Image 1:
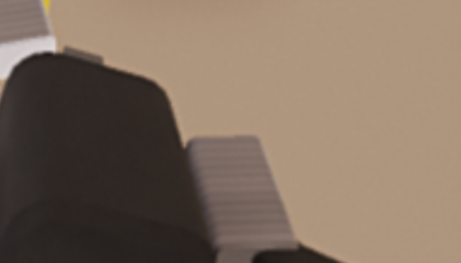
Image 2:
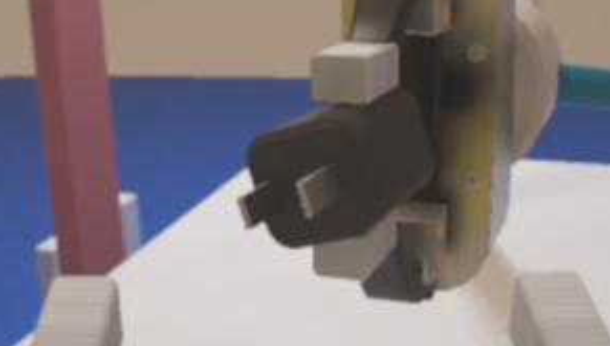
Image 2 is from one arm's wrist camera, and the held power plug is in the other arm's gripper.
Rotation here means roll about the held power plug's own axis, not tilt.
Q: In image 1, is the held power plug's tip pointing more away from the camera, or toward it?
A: Away
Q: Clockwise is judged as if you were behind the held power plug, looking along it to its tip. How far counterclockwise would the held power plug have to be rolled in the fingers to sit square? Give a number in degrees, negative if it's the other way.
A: 18
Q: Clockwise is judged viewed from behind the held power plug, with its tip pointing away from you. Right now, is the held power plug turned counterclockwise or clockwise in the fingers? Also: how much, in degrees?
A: Clockwise, 18°
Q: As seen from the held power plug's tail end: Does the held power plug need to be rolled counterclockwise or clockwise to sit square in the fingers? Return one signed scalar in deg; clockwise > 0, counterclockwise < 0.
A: -18
